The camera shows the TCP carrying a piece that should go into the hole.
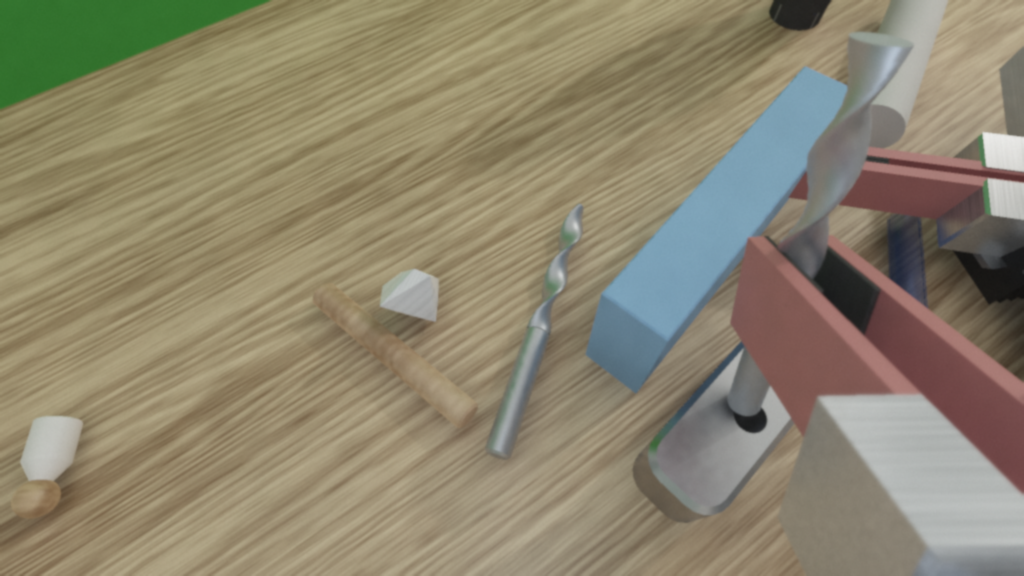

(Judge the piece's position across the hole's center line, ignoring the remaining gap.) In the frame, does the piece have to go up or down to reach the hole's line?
It has to go down in the frame.
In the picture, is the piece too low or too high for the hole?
It's too high in the picture.
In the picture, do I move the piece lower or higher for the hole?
Move it lower in the picture.
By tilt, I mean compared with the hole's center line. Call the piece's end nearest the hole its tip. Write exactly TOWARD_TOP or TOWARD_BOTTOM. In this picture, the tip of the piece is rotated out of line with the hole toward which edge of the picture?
TOWARD_BOTTOM
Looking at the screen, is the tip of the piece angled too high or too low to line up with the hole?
Too low
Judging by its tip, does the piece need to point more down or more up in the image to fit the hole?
up
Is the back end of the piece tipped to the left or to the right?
left
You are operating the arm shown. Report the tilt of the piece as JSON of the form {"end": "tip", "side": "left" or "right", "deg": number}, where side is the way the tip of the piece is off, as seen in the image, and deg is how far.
{"end": "tip", "side": "right", "deg": 5}
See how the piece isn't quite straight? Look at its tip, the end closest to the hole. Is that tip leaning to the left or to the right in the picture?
Right
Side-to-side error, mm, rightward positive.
-2 mm
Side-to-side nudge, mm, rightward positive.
2 mm
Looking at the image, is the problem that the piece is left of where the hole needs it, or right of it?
It's left of it.
